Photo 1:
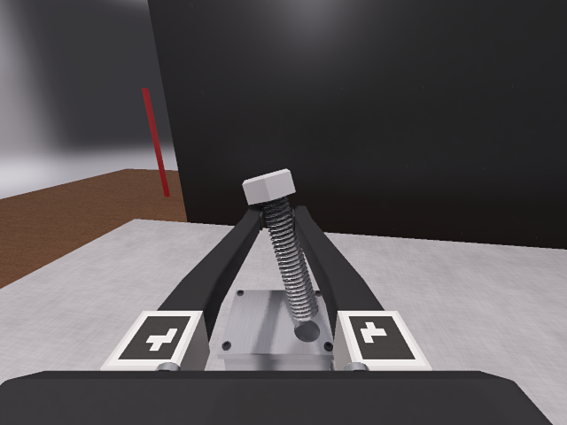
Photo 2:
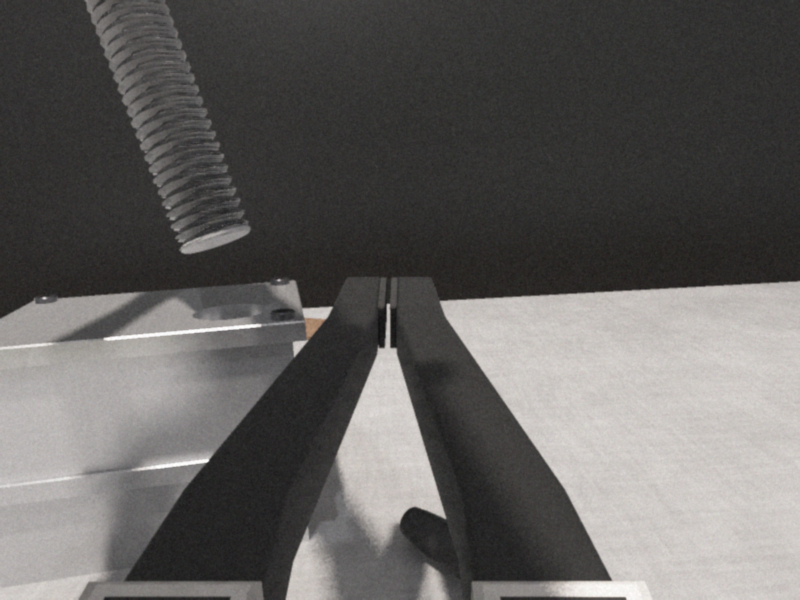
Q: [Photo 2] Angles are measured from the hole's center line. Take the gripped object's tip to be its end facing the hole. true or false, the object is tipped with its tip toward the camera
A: true

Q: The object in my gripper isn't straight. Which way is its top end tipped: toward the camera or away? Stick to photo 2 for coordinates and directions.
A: Away from the camera.

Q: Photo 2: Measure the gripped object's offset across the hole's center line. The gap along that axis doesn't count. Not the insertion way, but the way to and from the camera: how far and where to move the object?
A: 1 mm farther from the camera

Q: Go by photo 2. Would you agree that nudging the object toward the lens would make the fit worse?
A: Yes

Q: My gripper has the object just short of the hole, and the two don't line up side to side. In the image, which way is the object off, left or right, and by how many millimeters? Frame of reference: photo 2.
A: Left, 2 mm

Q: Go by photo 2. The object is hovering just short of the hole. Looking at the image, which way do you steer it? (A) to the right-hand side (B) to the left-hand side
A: A

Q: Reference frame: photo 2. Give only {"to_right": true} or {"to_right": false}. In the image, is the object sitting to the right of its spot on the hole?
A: {"to_right": false}

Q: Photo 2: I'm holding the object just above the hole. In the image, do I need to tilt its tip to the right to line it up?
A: No
